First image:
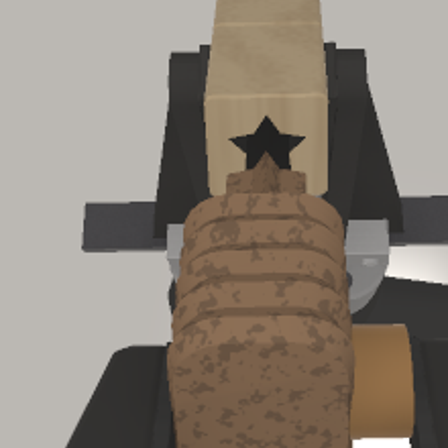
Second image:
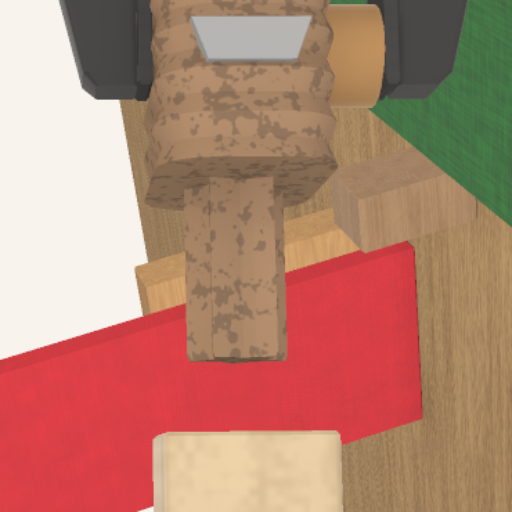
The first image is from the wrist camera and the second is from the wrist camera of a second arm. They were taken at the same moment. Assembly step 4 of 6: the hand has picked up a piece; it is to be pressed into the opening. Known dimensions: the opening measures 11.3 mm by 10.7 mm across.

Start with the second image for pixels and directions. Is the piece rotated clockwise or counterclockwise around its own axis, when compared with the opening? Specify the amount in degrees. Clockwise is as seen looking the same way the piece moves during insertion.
0°

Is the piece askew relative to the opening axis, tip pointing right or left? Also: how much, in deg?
0°

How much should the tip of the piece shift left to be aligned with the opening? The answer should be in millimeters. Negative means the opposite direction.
0.0
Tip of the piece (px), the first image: (266, 182)
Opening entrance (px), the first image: (267, 148)
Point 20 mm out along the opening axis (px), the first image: (265, 245)
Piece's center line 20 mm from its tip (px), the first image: (265, 291)
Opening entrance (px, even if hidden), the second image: (241, 433)
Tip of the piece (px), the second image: (239, 359)
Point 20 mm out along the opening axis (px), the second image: (236, 245)
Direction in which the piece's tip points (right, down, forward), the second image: [0.01, 0.99, -0.12]
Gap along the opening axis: 7.8 mm
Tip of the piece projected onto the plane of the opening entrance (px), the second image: (241, 433)
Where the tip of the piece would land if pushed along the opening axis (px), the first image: (267, 148)
